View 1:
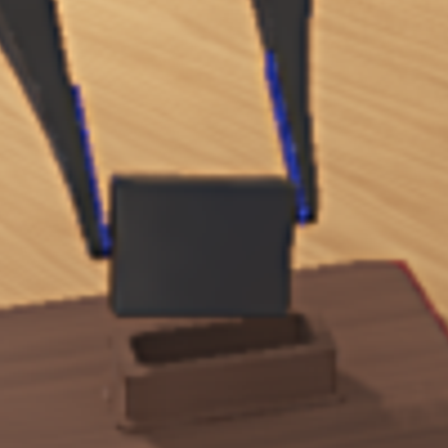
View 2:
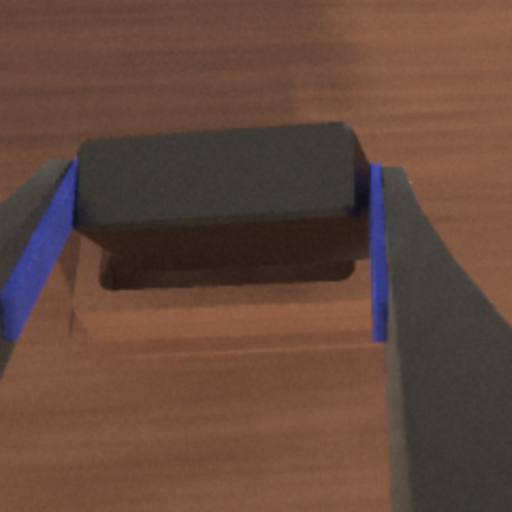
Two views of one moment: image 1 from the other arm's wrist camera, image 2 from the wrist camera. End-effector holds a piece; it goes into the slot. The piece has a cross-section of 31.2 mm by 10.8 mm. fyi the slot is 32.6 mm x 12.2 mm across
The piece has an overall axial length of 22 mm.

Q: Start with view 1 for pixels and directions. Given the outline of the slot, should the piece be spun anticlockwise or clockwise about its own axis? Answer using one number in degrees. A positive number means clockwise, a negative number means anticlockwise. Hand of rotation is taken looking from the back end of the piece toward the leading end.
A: -1.6

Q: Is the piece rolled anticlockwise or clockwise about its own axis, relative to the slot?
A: Clockwise

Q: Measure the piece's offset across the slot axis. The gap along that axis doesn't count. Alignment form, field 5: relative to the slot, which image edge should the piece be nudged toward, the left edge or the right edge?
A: Right edge

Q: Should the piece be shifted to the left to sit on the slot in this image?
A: No

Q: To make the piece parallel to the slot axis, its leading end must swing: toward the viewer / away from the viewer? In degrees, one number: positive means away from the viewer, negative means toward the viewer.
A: 15.7

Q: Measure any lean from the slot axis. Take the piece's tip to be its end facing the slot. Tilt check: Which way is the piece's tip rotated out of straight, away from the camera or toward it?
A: The tip is rotated 15.7° toward the camera.

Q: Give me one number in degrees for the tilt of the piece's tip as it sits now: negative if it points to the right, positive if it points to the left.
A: +4.5°

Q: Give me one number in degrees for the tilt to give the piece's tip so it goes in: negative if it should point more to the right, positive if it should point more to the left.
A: -4.5°
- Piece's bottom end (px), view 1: [197, 312]
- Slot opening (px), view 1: [222, 338]
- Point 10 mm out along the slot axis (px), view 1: [220, 285]
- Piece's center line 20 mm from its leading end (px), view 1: [202, 190]
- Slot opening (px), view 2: [229, 243]
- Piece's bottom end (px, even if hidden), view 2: [257, 225]
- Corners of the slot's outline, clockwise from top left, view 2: [107, 207], [354, 197], [355, 280], [96, 291]
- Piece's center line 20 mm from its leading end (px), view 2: [216, 179]
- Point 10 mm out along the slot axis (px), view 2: [219, 203]
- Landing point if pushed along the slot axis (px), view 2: [261, 245]
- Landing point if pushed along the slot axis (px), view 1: [198, 340]

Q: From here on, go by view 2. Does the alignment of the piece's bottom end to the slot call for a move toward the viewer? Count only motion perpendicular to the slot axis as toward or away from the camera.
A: No
